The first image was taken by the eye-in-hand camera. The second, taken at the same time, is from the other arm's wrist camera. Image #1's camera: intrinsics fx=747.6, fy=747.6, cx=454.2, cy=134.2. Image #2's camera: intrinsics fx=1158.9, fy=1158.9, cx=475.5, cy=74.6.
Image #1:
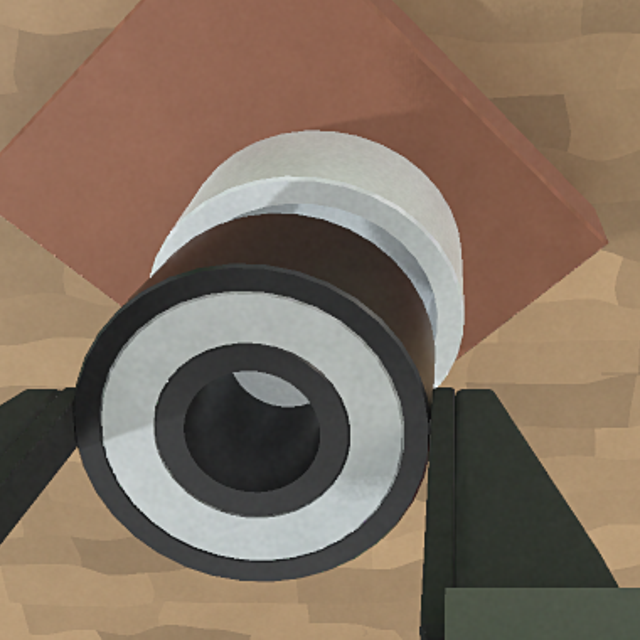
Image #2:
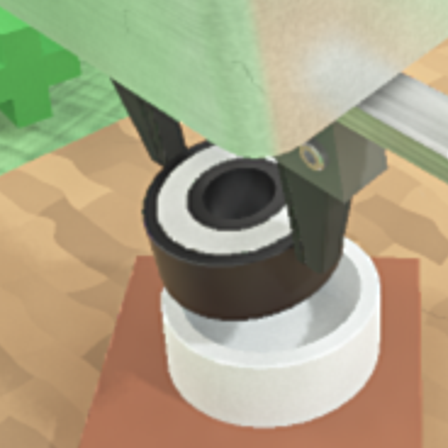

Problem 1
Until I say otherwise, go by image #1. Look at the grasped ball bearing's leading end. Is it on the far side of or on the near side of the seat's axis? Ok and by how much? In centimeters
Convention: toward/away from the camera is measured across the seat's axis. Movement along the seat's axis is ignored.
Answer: Near side, 0.41 cm

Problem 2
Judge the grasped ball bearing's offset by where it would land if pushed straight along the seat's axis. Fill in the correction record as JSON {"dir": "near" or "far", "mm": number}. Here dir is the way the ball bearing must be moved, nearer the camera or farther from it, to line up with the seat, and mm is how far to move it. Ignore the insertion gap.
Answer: {"dir": "far", "mm": 4.1}

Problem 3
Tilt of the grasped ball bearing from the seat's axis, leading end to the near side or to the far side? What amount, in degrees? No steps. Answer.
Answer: Far side, 9 deg

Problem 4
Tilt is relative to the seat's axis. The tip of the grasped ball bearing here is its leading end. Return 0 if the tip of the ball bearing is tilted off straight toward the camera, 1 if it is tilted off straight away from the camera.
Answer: 1

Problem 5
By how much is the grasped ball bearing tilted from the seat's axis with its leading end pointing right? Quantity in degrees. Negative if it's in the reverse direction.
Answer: +4

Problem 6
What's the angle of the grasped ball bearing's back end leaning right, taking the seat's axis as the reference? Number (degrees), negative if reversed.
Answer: -4
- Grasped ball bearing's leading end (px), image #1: (285, 355)
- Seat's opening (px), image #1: (306, 320)
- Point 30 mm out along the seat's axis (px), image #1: (255, 505)
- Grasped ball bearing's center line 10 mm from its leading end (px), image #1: (264, 404)
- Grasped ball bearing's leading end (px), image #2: (252, 248)
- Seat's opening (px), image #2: (272, 288)
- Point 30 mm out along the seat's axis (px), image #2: (265, 165)
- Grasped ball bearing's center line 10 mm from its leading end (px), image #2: (243, 211)
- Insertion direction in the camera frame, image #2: [-0.05, 0.85, 0.52]
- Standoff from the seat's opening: 1.27 cm
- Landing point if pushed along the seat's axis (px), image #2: (255, 298)
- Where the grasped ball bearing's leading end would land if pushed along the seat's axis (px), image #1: (304, 293)
